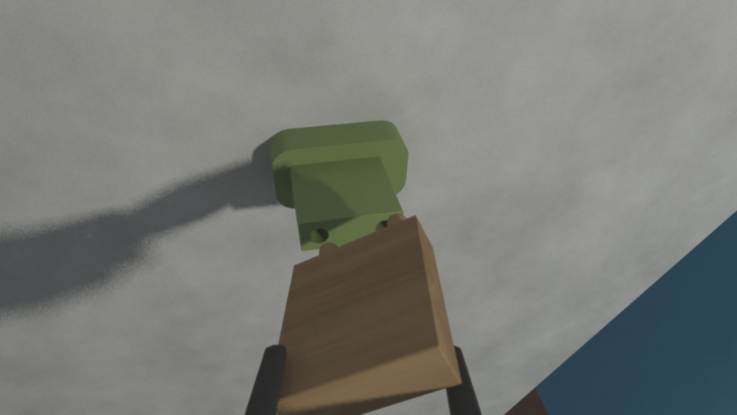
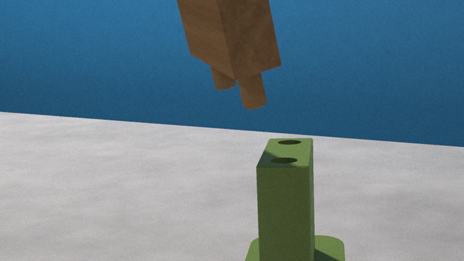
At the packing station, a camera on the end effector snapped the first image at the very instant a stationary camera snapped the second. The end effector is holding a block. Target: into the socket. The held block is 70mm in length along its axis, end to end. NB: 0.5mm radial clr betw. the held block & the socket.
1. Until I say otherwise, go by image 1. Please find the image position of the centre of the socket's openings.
[352, 231]
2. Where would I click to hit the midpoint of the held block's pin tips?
[362, 235]
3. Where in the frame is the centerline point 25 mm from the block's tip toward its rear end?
[362, 278]
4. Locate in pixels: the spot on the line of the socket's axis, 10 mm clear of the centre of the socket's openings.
[356, 247]
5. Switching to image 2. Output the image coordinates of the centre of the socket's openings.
[287, 150]
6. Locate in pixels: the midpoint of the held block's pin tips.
[239, 95]
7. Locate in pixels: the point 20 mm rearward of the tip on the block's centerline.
[226, 38]
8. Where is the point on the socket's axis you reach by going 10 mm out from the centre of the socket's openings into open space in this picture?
[286, 121]
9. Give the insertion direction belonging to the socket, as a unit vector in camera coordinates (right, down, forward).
[0.04, 0.98, 0.17]
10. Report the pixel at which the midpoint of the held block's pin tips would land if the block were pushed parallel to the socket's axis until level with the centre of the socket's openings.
[242, 150]
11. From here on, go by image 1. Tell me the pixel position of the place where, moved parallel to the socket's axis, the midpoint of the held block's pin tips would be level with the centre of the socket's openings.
[353, 204]
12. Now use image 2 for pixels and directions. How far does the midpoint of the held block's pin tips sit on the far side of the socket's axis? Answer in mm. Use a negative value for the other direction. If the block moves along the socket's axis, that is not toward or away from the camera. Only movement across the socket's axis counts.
2.0
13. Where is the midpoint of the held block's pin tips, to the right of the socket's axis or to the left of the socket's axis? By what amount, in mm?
left, 15.3 mm
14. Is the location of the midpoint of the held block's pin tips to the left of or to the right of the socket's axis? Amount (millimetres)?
left, 15.3 mm
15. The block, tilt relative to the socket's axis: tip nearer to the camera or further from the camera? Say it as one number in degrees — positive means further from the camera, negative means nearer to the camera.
11
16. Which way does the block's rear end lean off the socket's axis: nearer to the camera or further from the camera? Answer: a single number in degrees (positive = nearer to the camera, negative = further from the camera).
11
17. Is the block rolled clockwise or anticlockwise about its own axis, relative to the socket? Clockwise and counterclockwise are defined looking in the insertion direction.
anticlockwise
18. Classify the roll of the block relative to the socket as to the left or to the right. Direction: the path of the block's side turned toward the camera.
right
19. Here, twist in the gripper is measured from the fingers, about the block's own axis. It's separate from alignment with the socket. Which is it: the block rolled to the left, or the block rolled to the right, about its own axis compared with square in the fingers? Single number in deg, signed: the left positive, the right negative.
-27
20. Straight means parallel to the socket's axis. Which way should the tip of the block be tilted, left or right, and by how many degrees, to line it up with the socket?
Left, 10 degrees
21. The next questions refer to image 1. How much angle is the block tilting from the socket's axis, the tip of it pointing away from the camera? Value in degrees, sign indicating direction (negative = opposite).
11
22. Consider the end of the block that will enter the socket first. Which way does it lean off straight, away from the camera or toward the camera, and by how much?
Away from the camera, 11°
